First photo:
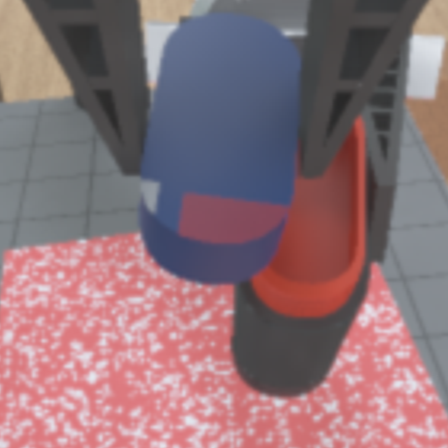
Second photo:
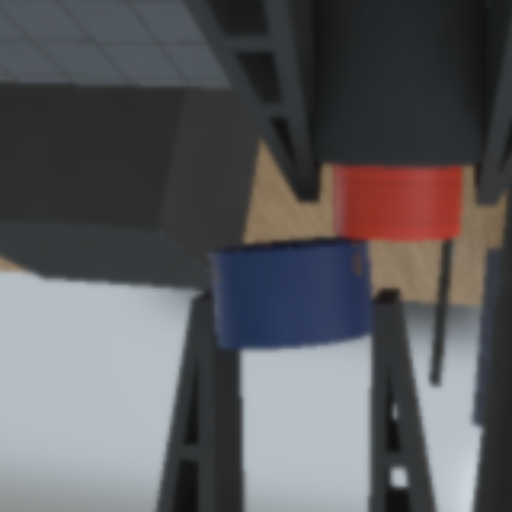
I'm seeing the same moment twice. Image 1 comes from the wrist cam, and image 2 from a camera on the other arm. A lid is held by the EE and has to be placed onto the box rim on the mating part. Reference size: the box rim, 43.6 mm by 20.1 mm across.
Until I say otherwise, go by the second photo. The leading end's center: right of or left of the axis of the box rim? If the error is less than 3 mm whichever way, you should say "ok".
left
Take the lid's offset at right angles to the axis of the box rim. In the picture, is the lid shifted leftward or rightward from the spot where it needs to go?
It's shifted leftward.
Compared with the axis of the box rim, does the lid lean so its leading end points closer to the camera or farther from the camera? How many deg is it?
farther, 7°
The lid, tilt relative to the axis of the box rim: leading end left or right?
left
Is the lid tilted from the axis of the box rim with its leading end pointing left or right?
left
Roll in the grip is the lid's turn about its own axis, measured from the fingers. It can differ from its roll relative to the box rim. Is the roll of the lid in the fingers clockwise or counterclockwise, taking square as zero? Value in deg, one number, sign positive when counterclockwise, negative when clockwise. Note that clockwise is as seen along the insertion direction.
-5
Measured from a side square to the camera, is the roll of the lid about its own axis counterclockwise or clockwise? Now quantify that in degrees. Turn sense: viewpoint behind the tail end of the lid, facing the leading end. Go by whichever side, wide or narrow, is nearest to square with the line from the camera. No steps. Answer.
counterclockwise, 6°
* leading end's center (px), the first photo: (217, 168)
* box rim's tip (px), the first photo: (310, 186)
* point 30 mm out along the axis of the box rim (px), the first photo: (330, 95)
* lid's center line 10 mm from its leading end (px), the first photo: (222, 134)
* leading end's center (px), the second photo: (297, 242)
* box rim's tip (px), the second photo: (397, 221)
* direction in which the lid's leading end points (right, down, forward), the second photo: [-0.07, -0.99, -0.08]
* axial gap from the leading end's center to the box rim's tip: 3.7 mm
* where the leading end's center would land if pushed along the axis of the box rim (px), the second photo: (296, 220)
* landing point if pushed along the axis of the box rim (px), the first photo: (217, 178)
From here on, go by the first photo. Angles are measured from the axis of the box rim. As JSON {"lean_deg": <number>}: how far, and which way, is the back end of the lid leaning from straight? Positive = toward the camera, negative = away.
{"lean_deg": -7}
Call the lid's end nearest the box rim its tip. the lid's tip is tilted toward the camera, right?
yes
